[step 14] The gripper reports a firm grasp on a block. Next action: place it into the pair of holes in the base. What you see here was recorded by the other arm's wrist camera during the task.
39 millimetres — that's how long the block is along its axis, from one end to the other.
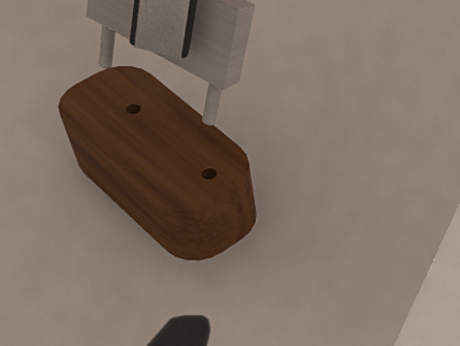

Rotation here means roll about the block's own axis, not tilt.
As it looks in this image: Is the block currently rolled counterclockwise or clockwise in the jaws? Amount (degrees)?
30 degrees clockwise
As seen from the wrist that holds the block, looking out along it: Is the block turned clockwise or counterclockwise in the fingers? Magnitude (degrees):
30 degrees clockwise
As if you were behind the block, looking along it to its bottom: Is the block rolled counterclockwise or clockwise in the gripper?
clockwise
